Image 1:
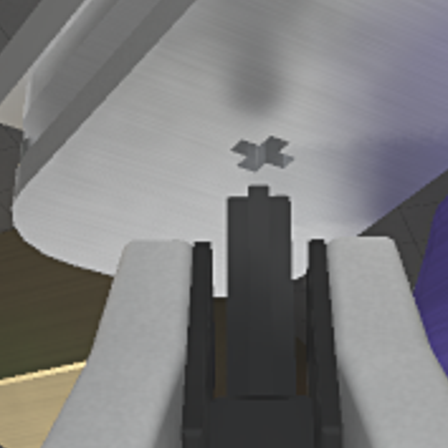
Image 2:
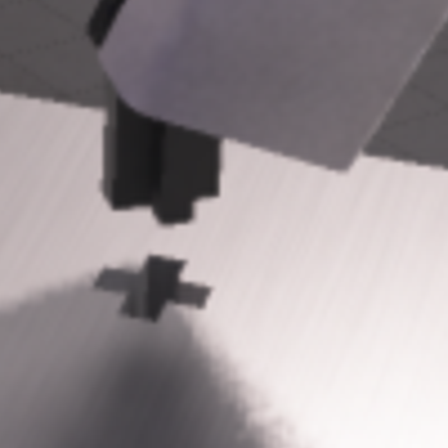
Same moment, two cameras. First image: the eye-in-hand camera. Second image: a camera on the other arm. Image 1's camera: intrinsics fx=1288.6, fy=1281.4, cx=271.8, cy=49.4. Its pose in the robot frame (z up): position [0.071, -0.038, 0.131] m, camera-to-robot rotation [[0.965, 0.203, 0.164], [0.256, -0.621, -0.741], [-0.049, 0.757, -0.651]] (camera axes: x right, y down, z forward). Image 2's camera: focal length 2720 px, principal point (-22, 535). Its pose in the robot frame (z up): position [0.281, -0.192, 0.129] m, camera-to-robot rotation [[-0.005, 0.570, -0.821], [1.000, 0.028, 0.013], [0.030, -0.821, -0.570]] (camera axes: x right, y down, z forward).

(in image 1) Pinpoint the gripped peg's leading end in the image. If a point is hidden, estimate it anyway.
(258, 199)
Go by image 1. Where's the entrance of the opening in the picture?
(262, 154)
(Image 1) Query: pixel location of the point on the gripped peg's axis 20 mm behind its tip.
(260, 339)
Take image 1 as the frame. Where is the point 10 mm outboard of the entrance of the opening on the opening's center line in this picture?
(263, 218)
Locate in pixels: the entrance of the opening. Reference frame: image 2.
(152, 287)
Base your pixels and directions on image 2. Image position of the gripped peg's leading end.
(159, 198)
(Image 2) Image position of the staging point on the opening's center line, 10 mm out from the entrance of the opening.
(159, 173)
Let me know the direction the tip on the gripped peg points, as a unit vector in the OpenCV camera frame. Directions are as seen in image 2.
[-0.01, 0.78, 0.63]
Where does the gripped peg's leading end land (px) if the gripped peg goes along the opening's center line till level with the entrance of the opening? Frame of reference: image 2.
(155, 282)
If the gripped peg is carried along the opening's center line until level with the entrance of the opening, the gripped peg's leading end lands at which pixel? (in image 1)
(258, 152)
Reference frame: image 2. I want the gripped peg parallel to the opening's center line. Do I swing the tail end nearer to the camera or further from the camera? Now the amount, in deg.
0°
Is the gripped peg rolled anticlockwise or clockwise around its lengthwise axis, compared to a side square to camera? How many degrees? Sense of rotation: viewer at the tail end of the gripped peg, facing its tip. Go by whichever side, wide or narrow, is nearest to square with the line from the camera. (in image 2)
19° anticlockwise
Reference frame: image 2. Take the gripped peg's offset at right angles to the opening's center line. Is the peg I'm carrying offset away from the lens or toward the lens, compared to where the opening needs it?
It's offset away from the lens.
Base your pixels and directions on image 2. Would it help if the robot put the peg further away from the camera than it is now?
No
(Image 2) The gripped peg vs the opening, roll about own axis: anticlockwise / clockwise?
anticlockwise
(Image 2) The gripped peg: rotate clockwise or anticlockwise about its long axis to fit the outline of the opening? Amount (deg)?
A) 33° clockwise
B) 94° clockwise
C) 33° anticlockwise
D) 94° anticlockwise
A
